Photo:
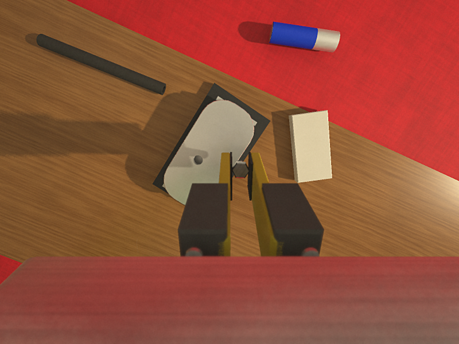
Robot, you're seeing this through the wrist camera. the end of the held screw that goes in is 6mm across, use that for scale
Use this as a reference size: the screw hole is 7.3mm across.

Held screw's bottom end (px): (239, 164)
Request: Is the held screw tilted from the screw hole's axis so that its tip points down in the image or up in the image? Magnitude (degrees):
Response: 0°
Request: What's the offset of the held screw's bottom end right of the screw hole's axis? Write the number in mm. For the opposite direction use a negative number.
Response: +31
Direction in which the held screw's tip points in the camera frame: [0.01, -0.18, 0.98]
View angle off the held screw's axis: 9°
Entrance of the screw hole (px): (197, 160)
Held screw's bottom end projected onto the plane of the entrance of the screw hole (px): (238, 161)
